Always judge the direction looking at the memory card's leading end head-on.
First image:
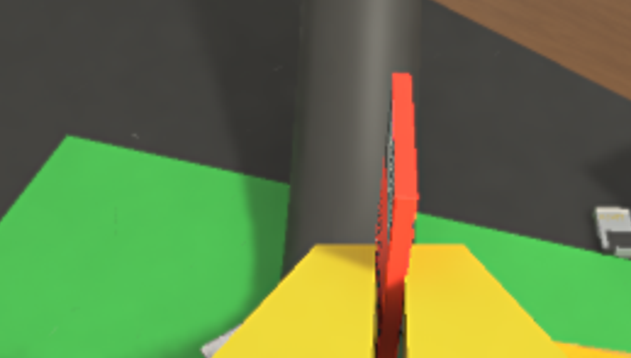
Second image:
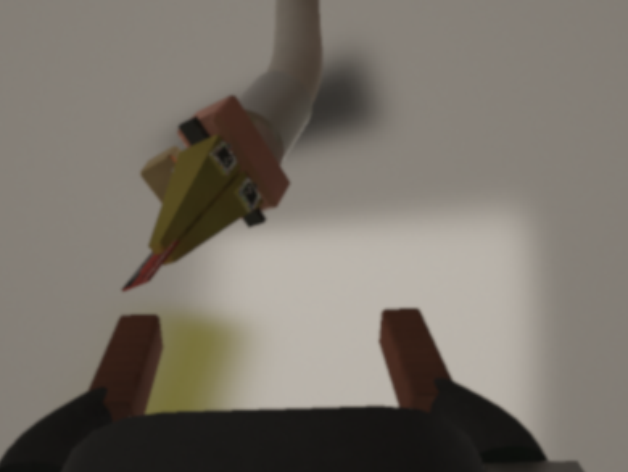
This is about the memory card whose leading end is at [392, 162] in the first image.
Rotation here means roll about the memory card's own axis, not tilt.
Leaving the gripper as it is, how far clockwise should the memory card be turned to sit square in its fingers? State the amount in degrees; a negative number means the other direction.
6
